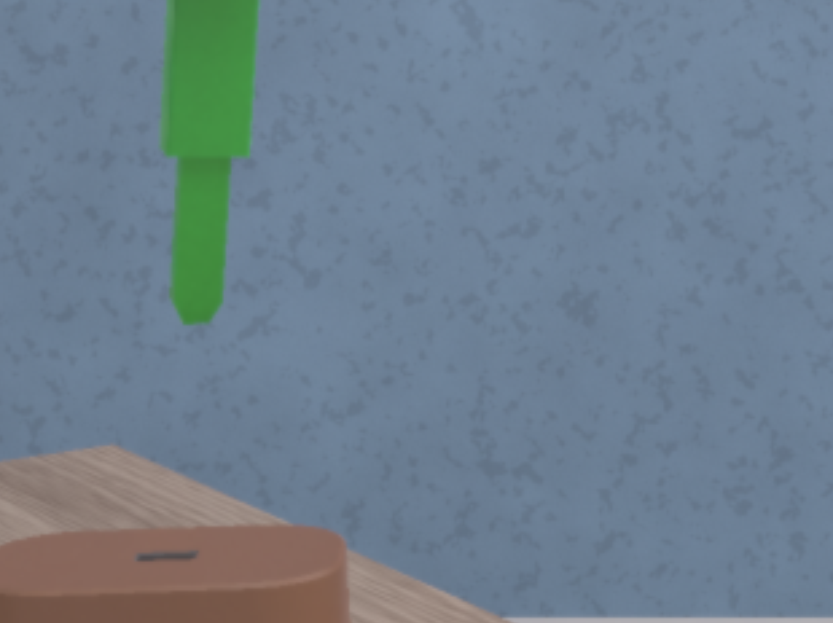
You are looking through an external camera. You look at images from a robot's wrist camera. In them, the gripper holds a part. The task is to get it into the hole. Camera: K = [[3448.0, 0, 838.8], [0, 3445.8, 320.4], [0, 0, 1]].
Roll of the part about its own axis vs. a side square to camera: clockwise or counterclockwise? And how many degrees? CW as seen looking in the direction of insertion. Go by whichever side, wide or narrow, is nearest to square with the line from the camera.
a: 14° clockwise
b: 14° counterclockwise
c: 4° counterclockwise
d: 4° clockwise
b

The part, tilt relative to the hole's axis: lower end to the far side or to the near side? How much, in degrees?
Far side, 8°

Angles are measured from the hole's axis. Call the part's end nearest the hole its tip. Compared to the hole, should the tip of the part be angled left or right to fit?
Right.

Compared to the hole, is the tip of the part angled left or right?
Left.

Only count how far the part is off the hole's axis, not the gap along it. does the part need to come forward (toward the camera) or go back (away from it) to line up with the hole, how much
forward, 3.4 mm

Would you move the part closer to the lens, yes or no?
Yes

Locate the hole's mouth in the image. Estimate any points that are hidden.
(166,556)

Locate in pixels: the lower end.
(194,322)

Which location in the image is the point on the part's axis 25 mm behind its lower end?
(211,31)

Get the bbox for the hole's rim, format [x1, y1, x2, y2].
[136, 551, 196, 560]

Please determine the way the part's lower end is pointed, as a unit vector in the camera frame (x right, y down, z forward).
[-0.11, 0.95, 0.30]

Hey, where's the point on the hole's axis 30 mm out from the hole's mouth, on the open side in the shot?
(147,200)

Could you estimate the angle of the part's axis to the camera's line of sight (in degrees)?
72°

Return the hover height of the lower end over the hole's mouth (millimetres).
19.0 mm

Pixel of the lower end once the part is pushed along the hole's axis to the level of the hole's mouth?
(206,543)

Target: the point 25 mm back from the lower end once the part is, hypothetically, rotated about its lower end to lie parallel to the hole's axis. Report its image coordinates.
(179,23)
